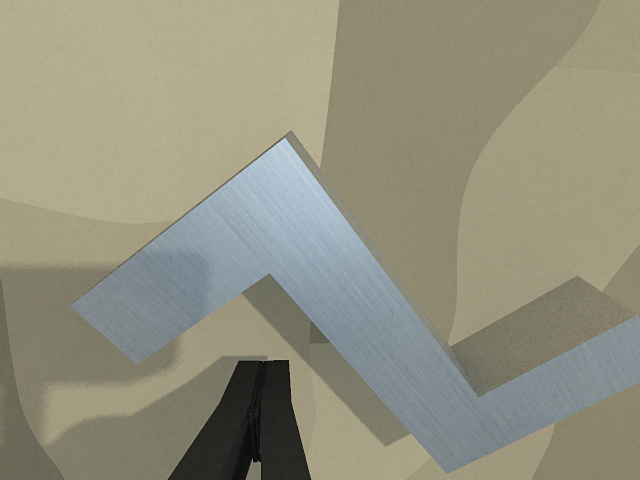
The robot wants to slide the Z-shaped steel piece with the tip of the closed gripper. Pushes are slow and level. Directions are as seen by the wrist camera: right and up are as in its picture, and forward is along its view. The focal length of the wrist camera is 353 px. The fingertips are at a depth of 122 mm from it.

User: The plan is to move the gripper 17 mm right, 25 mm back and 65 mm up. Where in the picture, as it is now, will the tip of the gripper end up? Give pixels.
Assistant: [314, 182]

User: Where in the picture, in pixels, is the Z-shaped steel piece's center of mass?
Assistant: [375, 316]

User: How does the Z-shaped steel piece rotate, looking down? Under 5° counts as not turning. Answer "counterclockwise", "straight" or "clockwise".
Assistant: clockwise
